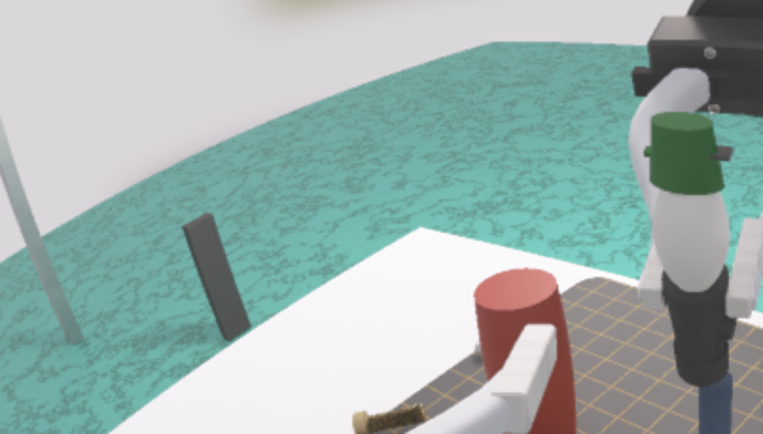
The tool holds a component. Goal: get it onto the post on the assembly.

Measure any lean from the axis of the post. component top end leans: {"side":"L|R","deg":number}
{"side":"L","deg":2}
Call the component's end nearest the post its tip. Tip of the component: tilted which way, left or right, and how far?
2° to the right
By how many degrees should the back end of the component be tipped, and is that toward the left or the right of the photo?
2°, toward the right.
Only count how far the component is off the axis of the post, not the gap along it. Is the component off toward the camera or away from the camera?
toward the camera
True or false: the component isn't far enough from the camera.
True
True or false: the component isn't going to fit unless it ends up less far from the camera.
False
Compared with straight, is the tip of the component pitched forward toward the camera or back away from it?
The tip is pitched back away from the camera.
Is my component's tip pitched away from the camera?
Yes.
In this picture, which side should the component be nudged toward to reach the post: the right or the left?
It should be nudged toward the right.
